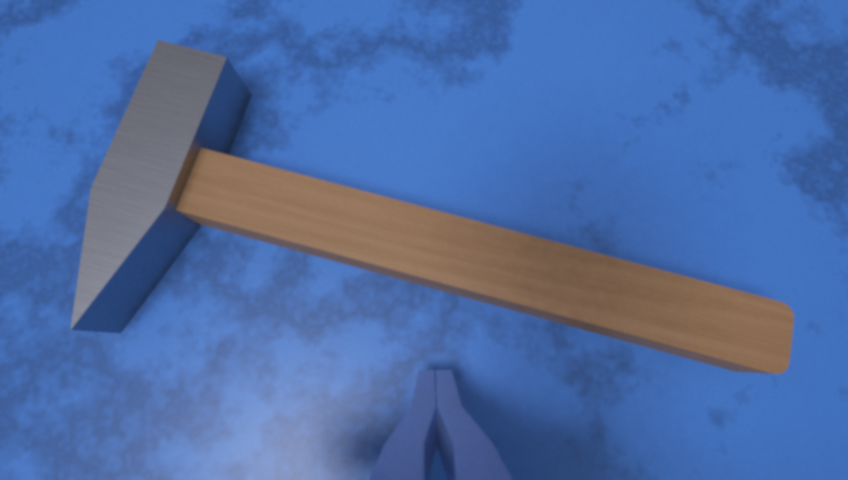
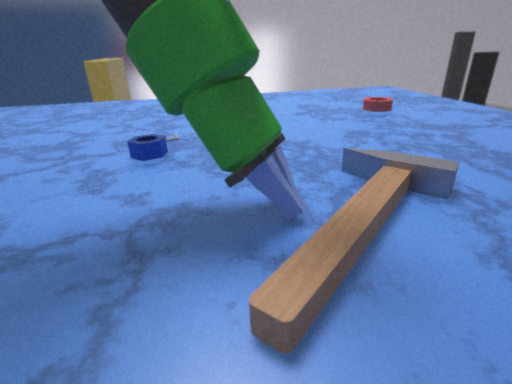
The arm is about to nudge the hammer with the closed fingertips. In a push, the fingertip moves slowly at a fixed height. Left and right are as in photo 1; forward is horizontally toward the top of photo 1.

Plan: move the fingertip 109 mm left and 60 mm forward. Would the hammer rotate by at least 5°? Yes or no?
Yes

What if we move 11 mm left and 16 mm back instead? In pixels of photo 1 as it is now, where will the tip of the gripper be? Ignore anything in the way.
(401, 442)
